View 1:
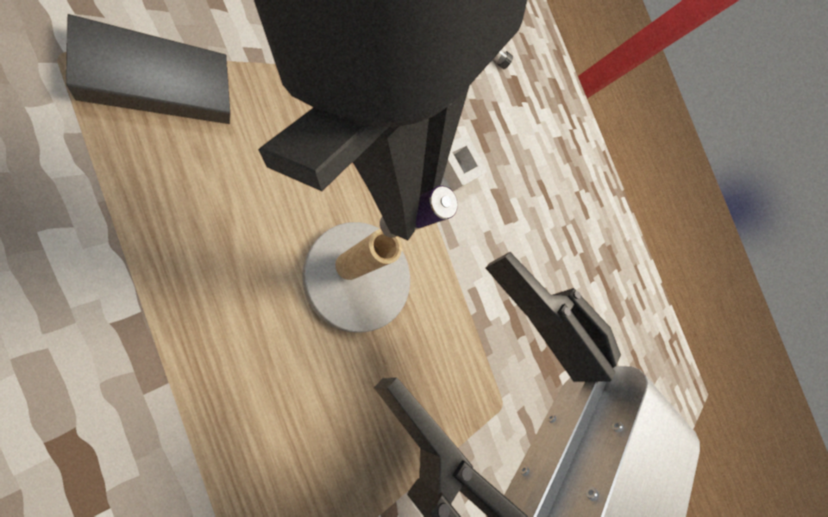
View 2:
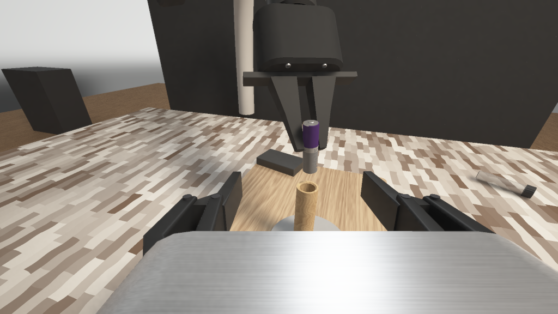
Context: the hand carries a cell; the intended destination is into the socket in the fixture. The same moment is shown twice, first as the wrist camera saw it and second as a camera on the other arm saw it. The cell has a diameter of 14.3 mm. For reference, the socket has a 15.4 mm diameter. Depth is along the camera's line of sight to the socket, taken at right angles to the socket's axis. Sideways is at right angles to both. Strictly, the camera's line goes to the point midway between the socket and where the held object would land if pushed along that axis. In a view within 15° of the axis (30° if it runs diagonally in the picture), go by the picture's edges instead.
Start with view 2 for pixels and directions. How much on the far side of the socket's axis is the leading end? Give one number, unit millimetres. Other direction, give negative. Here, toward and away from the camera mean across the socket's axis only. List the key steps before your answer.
View 2: leading end at (309, 169), socket at (307, 186)
View 1: leading end at (390, 225), socket at (386, 245)
Let g be the gap along the axis, d the offset away from view 2's camera, and s the offset to the right in view 2
s ≈ 0.7 mm
In view 2 it looks 16.6 mm out along the axis: 0.82 g + 0.57 d = 16.6
In view 1 it looks -8.7 mm across the axis (down is positive): -1.0 d + 0.03 s = -8.7
Solving: g = 14.2 mm, d = 8.7 mm
=> 8.7
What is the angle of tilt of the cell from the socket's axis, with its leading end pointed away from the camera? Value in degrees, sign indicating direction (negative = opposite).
5
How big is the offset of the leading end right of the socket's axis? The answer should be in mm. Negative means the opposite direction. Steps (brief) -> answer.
Leading end at (309, 169), socket at (307, 186)
Gap along the axis ≈ 14.1 mm
Pushed straight in, it lands at (308, 181)
Its miss has a component of 0.7 px right
Scale that way ≈ 1.01 px/mm
Offset = 0.7 / 1.01 = 0.7 mm
=> 0.7
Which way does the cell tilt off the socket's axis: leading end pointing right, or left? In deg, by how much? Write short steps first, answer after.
Leading end at (309, 169)
50 mm back along its center line: (311, 122)
If it were straight, that would be at (314, 121)
The difference has a component of 3.6 px left
At about 1.16 px/mm, that's 3.6 / 1.16 = 3.1 mm
Its rear end leans asin(3.1 / 50) = 4° that way, so its leading end points right
=> Right, 4 degrees
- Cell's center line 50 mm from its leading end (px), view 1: (444, 202)
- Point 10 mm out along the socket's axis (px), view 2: (308, 178)
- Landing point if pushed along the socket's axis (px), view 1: (380, 232)
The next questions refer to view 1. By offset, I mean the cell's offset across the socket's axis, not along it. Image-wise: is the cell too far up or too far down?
Too far up
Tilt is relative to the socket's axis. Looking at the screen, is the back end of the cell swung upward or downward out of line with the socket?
downward
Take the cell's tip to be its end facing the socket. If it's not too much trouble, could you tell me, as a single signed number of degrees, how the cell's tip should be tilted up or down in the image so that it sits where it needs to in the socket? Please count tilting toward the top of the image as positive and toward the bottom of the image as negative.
-5°
